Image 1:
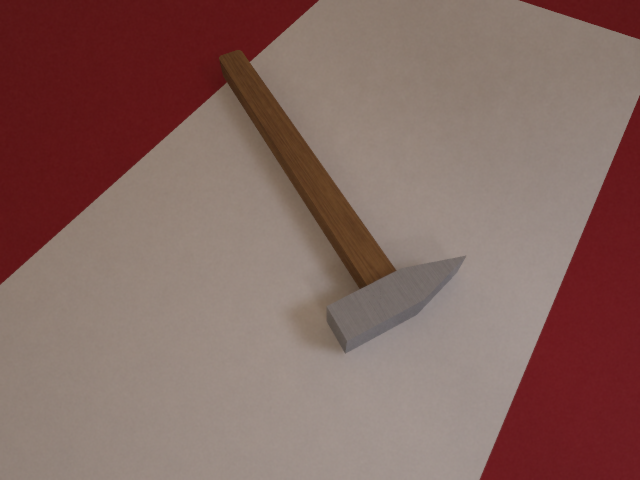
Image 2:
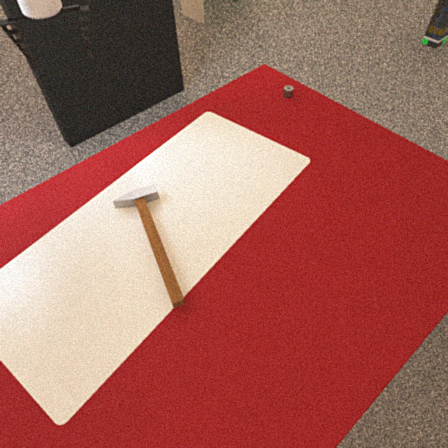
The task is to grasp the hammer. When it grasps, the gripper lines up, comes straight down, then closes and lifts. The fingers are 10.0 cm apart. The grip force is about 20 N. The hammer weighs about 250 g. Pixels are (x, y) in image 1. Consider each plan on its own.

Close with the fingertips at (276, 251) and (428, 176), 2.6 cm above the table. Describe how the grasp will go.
The fingers miss it, and close on air.

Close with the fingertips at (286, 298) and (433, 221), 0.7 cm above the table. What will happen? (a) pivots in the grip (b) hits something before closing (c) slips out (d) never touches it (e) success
e

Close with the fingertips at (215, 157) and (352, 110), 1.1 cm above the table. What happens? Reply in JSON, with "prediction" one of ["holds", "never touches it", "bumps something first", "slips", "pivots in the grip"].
{"prediction": "pivots in the grip"}

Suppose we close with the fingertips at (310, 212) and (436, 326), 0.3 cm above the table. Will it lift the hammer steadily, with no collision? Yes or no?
No

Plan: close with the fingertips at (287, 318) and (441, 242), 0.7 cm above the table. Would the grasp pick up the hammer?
Yes

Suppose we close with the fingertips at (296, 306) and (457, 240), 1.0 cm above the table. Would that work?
Yes

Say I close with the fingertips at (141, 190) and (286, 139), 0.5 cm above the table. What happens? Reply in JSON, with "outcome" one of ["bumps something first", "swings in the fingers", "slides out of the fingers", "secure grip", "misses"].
{"outcome": "bumps something first"}

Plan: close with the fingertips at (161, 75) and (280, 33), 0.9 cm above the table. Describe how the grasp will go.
The fingers miss it, and close on air.

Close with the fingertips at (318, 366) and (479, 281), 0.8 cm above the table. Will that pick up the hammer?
No

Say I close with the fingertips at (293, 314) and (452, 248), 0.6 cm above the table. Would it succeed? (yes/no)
yes
